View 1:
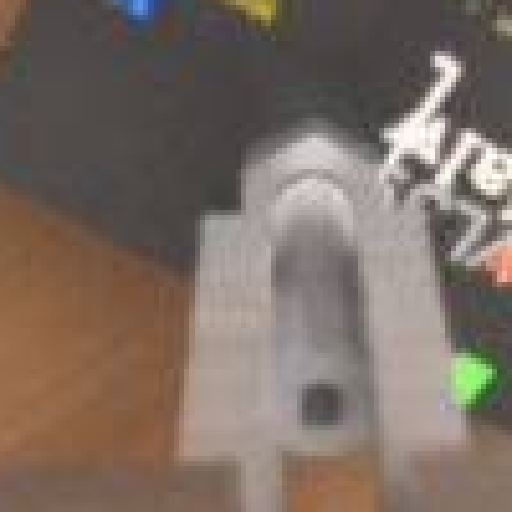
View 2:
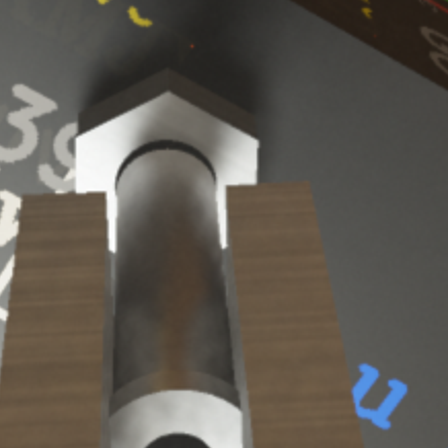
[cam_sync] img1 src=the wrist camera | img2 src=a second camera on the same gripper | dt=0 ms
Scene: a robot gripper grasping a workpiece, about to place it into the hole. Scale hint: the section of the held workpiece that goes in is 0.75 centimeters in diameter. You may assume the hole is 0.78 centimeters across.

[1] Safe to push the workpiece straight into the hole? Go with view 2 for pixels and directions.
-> Yes. It's lined up and straight, so push it straight in.
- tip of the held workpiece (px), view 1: [312, 210]
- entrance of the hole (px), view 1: [312, 205]
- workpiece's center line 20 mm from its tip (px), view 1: [317, 320]
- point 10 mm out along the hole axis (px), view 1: [316, 255]
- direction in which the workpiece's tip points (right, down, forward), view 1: [-0.05, -0.32, 0.94]
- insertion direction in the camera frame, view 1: [-0.06, -0.32, 0.94]
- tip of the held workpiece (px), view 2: [166, 194]
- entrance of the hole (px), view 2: [165, 186]
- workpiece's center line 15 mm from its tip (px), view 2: [170, 302]
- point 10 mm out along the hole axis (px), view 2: [166, 254]
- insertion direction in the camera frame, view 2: [-0.04, -0.33, 0.94]
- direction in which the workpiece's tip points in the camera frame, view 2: [-0.05, -0.32, 0.94]
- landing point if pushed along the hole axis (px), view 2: [166, 186]
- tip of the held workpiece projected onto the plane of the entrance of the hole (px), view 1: [312, 205]
